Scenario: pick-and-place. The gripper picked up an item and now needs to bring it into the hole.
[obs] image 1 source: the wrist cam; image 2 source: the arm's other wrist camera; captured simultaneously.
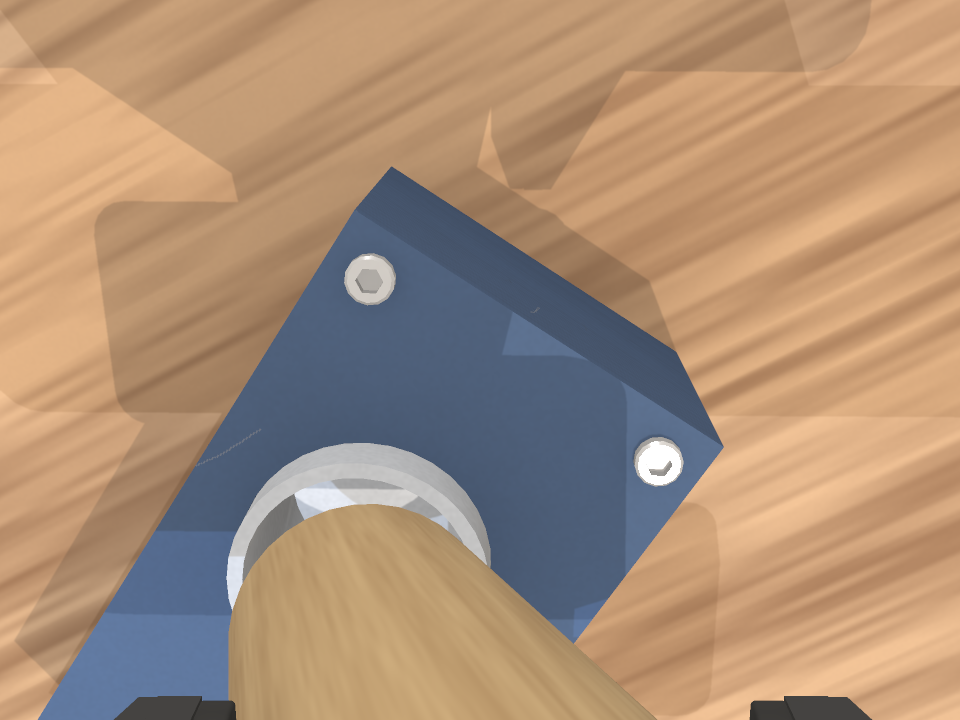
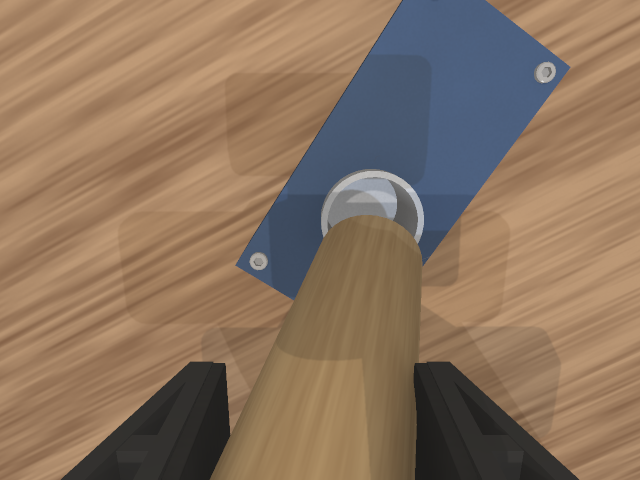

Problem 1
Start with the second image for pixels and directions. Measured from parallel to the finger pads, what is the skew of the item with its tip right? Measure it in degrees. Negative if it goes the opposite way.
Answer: +13
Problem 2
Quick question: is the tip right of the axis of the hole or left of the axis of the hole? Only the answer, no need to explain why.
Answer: left
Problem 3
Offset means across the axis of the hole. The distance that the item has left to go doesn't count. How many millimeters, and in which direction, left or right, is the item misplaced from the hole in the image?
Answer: 3 mm, left
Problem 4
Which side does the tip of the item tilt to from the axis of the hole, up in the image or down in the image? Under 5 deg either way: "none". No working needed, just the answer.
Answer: up
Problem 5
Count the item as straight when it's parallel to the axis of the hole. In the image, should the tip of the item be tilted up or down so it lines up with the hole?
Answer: down
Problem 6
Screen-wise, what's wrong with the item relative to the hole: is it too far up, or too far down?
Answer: It's too far down on the screen.
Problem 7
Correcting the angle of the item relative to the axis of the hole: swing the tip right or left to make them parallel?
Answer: left
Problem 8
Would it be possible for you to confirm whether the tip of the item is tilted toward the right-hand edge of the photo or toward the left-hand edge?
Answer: It is tilted toward the right-hand edge.
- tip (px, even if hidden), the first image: (362, 631)
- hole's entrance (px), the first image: (358, 586)
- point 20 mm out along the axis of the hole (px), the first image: (331, 681)
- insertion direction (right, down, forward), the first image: [0.02, -0.29, 0.96]
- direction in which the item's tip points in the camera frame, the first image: [-0.23, -0.03, 0.97]
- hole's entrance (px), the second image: (372, 222)
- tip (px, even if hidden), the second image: (370, 257)
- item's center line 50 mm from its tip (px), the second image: (329, 425)
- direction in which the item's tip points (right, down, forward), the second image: [0.23, -0.47, 0.85]
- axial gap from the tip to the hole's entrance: 19 mm
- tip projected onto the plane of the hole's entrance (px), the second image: (361, 239)
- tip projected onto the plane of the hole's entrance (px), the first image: (383, 545)
